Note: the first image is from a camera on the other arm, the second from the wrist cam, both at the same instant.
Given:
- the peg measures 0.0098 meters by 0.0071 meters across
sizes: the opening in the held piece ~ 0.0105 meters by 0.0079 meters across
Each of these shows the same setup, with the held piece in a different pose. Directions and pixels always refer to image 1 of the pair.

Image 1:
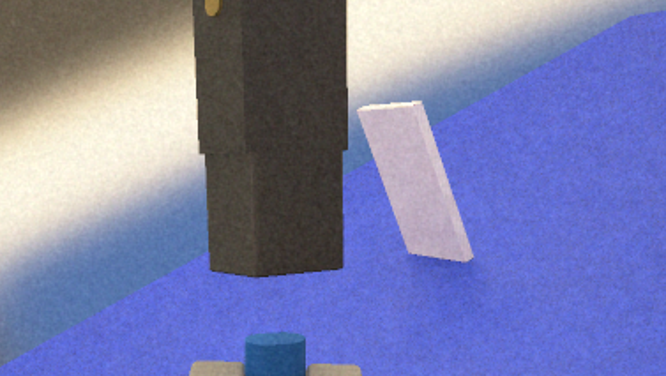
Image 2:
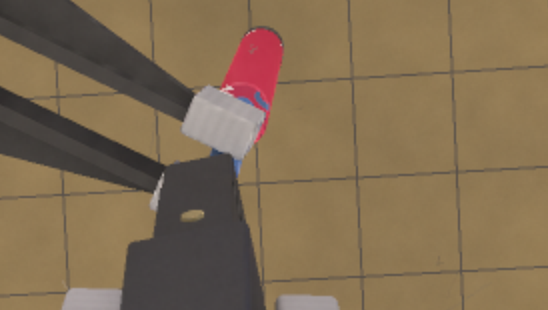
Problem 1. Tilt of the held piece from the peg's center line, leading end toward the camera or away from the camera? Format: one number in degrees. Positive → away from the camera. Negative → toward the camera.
-5.3

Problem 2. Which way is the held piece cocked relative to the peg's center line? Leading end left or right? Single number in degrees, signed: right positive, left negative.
1.4

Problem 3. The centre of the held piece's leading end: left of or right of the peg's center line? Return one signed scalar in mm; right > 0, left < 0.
0.2
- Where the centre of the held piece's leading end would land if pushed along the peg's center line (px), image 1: [276, 340]
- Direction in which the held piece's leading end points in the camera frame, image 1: [0.03, 0.97, 0.23]

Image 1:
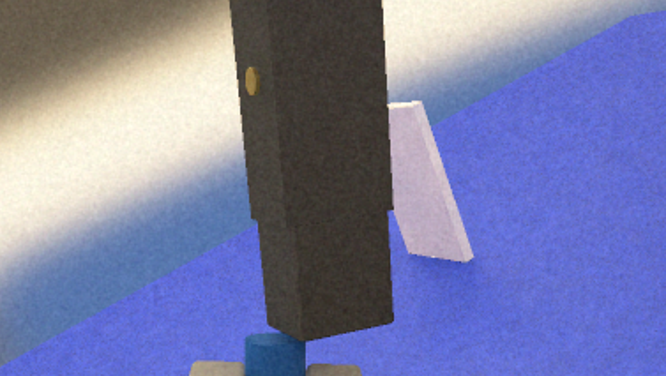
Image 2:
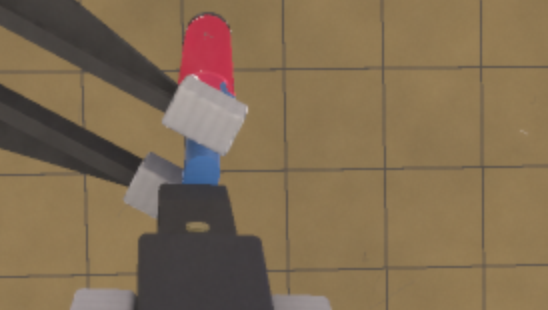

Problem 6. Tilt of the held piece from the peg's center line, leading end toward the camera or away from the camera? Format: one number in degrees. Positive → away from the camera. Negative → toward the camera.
0.2

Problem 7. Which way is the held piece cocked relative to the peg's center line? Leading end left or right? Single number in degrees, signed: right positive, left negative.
5.2

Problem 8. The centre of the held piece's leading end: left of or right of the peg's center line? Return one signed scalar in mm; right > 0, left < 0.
8.7
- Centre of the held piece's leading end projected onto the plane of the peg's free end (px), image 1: [329, 334]
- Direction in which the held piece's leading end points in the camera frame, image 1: [0.09, 0.94, 0.32]

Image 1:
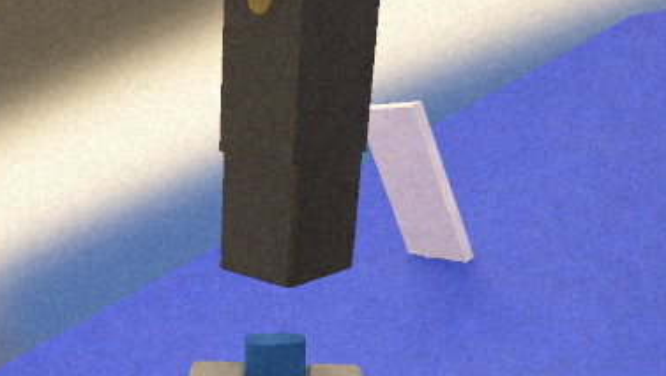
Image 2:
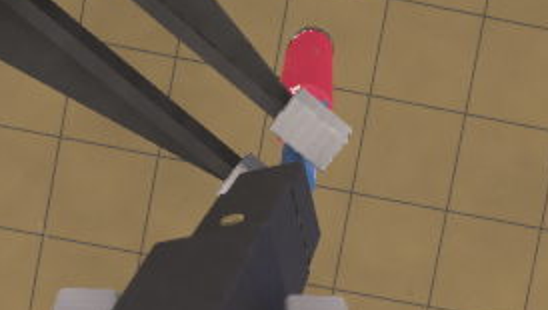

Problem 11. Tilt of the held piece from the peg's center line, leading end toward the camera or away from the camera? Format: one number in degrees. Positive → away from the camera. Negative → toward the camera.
5.3

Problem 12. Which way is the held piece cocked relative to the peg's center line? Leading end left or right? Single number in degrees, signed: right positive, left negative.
-3.3

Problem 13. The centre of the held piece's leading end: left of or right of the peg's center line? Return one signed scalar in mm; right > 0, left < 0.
1.9
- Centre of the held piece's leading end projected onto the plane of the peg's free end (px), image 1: [286, 342]
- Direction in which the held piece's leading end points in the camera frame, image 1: [-0.05, 0.91, 0.41]

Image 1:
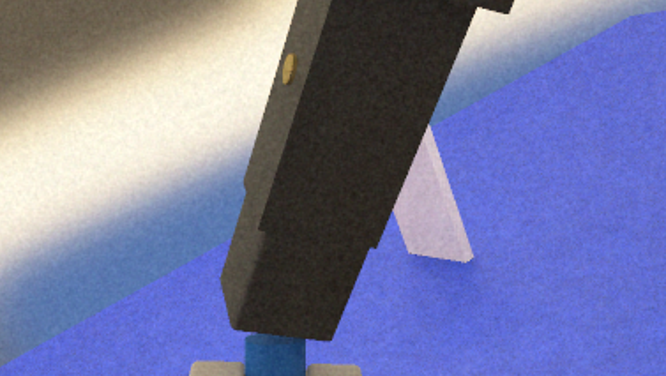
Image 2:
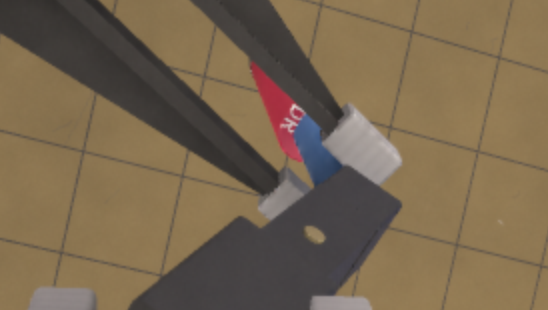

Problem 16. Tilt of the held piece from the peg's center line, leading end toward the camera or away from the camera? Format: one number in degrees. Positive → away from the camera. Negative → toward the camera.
21.2

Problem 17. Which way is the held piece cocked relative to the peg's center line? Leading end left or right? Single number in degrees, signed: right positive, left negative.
-16.5

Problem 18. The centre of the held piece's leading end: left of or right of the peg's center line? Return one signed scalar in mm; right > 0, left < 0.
0.0
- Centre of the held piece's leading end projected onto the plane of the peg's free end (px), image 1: [275, 338]
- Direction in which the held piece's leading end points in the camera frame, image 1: [-0.28, 0.74, 0.62]

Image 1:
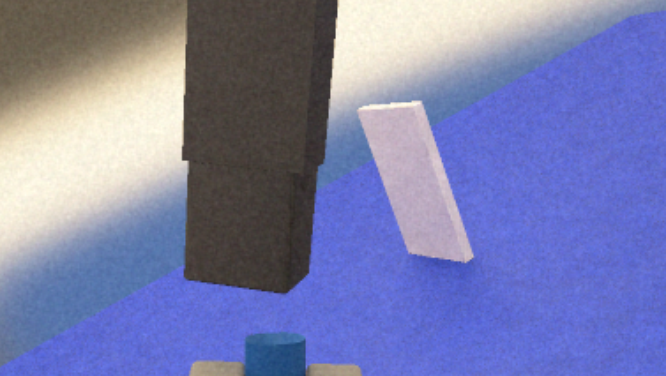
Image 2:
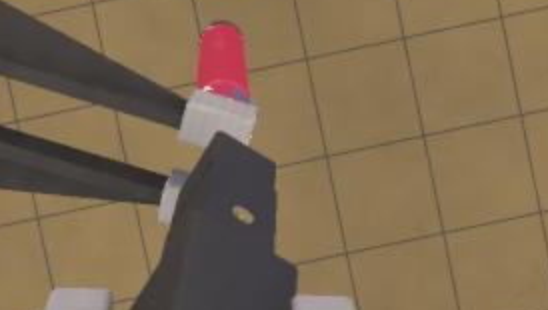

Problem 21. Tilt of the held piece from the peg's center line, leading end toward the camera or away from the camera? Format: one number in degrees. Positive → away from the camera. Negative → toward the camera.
2.8

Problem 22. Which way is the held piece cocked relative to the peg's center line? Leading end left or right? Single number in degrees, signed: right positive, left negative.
-4.1

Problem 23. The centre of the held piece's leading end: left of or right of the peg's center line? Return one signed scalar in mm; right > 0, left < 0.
-4.2
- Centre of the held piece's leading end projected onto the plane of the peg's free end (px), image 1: [248, 339]
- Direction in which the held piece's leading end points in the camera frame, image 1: [-0.07, 0.93, 0.36]
